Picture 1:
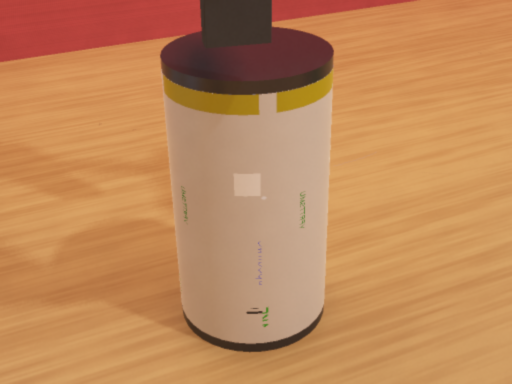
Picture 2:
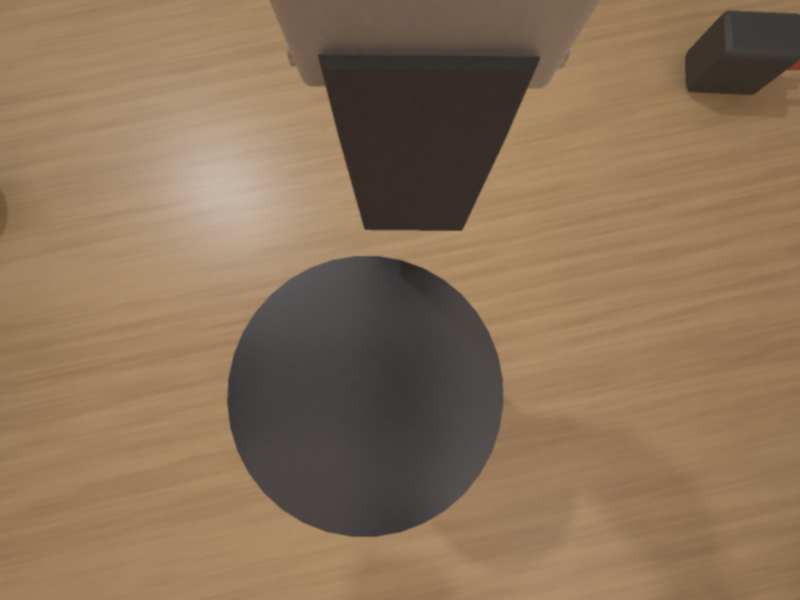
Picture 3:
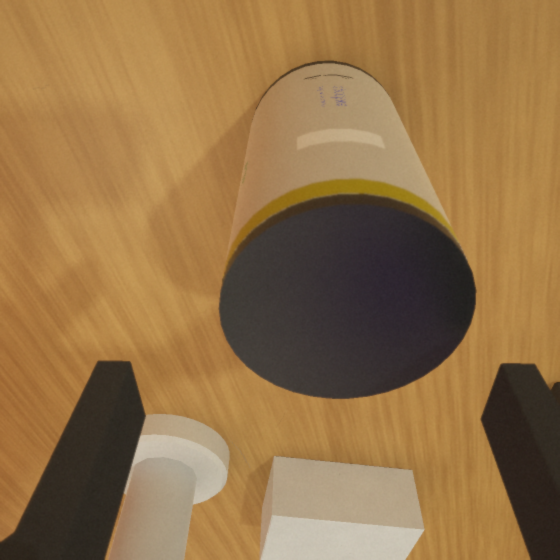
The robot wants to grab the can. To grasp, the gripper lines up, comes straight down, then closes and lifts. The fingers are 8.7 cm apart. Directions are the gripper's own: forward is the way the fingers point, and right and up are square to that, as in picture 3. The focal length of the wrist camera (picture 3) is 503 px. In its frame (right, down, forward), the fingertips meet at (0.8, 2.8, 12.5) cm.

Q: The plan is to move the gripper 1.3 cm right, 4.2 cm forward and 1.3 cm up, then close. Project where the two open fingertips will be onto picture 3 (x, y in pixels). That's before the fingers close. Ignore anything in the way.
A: (207, 253) and (499, 253)

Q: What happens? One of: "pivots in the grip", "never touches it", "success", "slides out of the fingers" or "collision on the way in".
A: success
